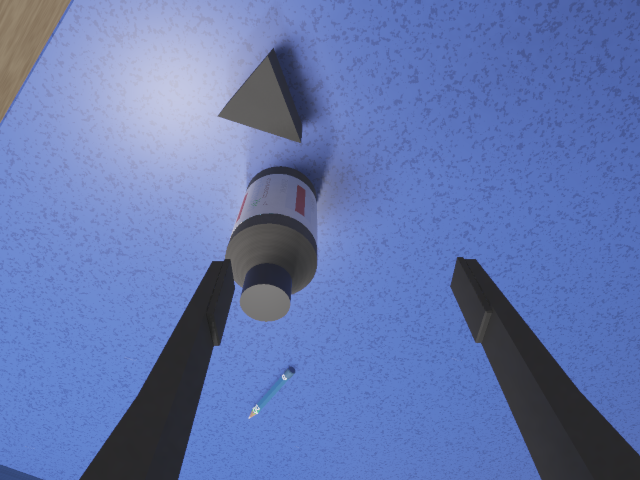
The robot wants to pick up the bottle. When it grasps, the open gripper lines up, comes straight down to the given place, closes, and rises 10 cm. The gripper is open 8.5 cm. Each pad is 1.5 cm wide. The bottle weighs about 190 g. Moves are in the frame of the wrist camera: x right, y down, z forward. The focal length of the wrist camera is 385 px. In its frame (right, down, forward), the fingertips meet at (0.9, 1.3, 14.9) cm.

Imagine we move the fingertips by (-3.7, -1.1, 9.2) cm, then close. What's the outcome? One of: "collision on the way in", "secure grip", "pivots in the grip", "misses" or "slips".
secure grip

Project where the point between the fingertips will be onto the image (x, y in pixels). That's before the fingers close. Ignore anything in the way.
(275, 243)

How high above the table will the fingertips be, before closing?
8.3 cm

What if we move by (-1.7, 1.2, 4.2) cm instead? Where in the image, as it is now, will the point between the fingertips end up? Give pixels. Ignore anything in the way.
(304, 290)

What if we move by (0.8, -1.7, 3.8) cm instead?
(355, 231)
